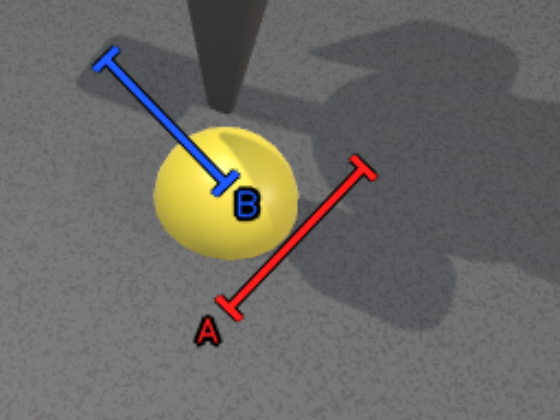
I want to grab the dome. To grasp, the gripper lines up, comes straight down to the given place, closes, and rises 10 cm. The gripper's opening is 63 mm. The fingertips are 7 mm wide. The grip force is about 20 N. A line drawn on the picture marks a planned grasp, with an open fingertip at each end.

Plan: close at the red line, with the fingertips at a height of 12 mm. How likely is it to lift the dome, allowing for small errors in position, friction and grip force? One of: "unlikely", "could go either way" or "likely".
unlikely
